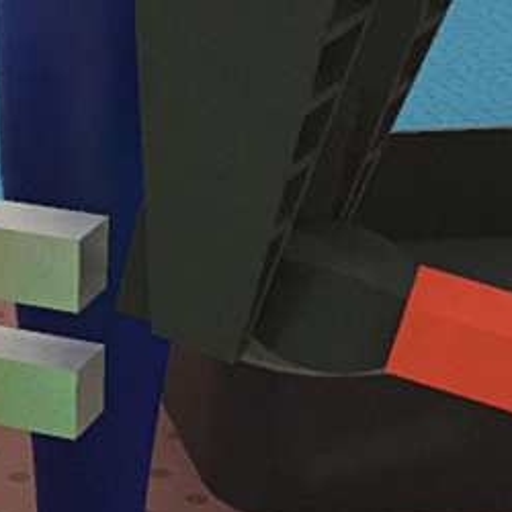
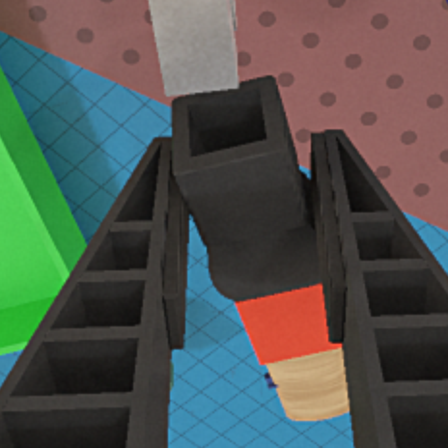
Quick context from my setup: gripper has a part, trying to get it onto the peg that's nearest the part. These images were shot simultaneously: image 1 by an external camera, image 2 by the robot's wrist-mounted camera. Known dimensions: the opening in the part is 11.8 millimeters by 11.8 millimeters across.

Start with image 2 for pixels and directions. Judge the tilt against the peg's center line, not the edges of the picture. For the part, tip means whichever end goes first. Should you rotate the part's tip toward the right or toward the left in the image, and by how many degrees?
Toward the right, 8.0°

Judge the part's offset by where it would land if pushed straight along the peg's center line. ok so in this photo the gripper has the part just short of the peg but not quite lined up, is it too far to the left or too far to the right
too far to the right

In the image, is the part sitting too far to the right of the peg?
Yes

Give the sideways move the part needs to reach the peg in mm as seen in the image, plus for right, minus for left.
-2.4 mm

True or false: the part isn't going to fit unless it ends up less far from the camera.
False

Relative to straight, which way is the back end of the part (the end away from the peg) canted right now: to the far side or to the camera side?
Far side
